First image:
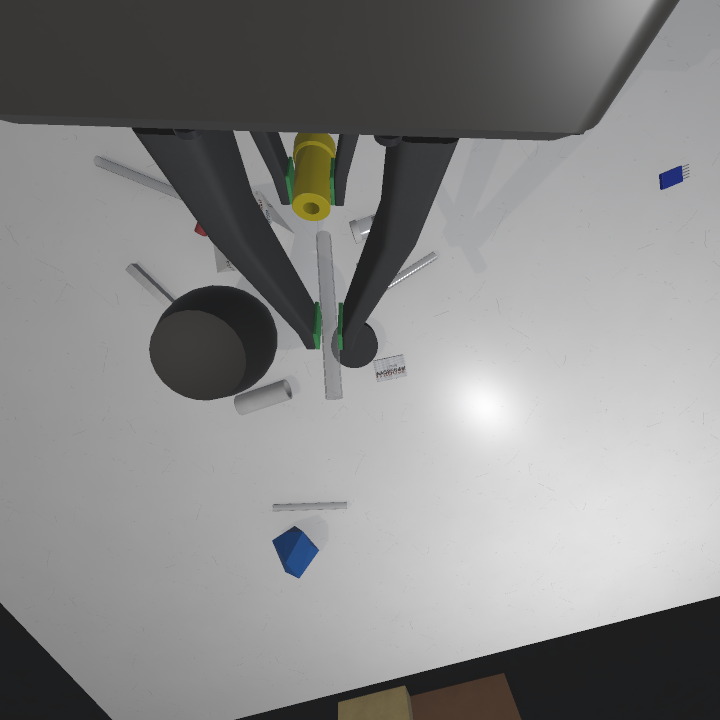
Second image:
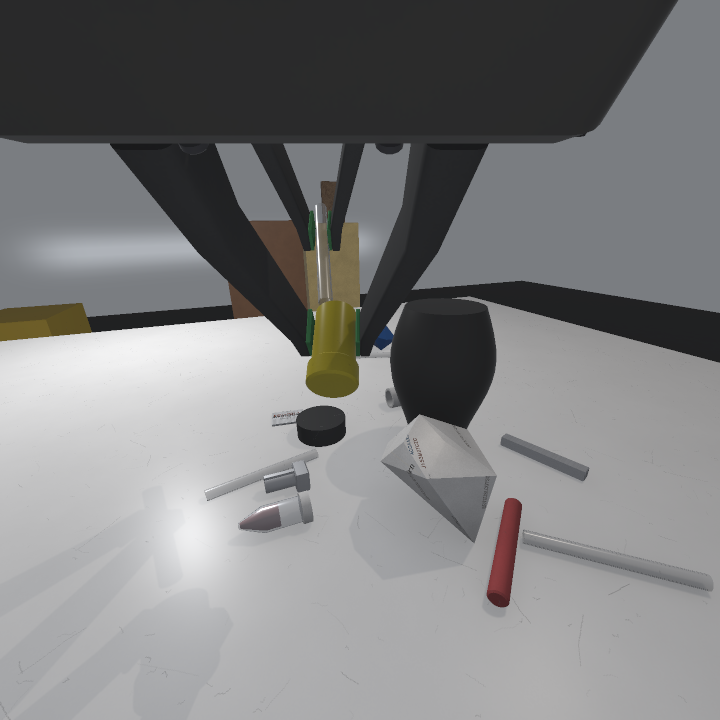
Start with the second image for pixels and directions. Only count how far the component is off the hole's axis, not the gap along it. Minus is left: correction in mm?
5.9 mm
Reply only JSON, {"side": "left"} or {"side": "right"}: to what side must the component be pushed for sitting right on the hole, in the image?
{"side": "right"}
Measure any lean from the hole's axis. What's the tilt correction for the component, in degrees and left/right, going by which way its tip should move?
6° left
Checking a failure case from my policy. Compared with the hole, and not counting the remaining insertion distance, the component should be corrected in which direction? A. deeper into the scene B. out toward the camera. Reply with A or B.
B
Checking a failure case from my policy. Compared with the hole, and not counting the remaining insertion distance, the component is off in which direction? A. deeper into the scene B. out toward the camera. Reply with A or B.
A
